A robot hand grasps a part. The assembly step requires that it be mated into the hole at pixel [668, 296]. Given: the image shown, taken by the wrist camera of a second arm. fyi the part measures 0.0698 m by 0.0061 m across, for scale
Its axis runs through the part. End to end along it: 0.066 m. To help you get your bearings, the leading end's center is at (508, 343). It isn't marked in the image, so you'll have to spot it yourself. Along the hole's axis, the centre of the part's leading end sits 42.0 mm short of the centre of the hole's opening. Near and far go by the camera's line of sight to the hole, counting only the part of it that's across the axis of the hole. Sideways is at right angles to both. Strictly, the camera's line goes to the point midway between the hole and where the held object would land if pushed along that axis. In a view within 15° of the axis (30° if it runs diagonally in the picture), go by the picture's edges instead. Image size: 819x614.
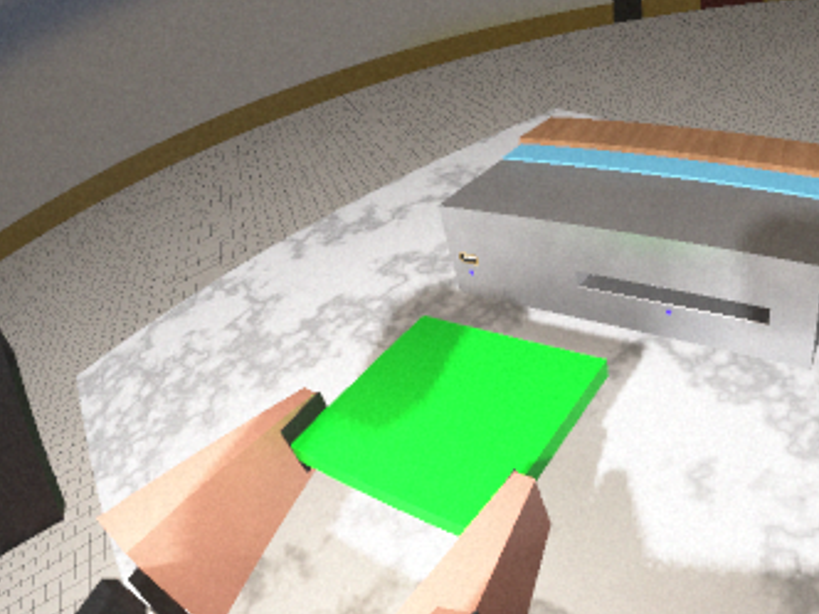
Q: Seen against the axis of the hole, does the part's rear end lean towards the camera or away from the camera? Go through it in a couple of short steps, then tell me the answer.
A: Leading end at (508, 343)
50 mm back along its center line: (411, 453)
If it were straight, that would be at (412, 457)
The difference has a component of 2.7 px towards the camera
At about 1.44 px/mm, that's 2.7 / 1.44 = 1.9 mm
Its rear end leans asin(1.9 / 50) = 2° that way, so its leading end points away from the camera
=> Towards

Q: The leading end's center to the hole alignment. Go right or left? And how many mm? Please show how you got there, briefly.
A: Leading end at (508, 343), hole at (668, 296)
Gap along the axis ≈ 42.0 mm
Pushed straight in, it lands at (572, 271)
Its miss has a component of 91.0 px left
Scale that way ≈ 2.87 px/mm
Offset = 91.0 / 2.87 = 31.7 mm
=> Right, 31.7 mm

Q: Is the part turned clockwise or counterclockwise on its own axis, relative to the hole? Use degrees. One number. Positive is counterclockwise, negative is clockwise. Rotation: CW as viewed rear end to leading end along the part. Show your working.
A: Across its leading end, its midline runs from (426, 322) to (608, 367)
Matched to the hole, that would run from (426, 322) to (608, 367)
So it's rolled about 0°
=> 0
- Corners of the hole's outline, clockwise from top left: (576, 271), (769, 309), (768, 324), (579, 286)
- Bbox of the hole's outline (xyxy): [576, 271, 769, 324]
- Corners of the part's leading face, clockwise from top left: (423, 314), (607, 359), (609, 375), (428, 329)
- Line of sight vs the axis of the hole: 42 degrees
